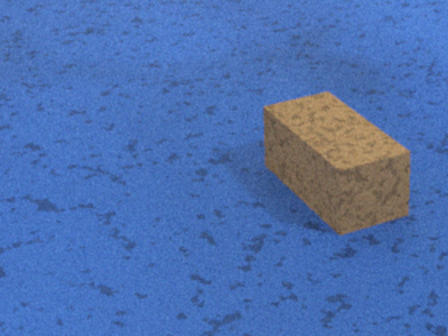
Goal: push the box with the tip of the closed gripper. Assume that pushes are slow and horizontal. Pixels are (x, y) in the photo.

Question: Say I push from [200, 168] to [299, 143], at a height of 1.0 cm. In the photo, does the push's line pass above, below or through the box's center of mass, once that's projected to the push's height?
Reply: Above it

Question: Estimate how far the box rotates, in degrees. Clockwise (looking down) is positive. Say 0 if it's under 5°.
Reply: 55
